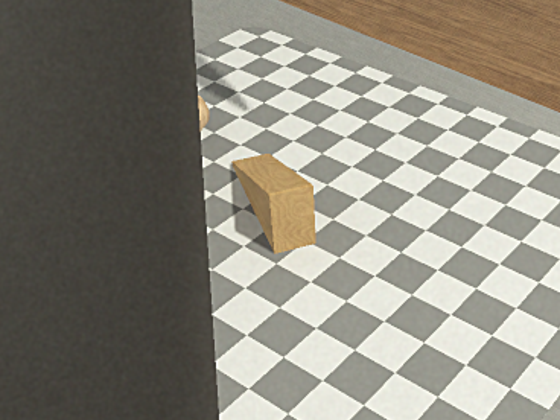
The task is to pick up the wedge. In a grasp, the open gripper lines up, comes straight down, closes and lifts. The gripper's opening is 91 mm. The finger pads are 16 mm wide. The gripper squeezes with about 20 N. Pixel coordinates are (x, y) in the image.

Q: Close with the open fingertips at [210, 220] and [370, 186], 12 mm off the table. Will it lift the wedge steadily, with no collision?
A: Yes
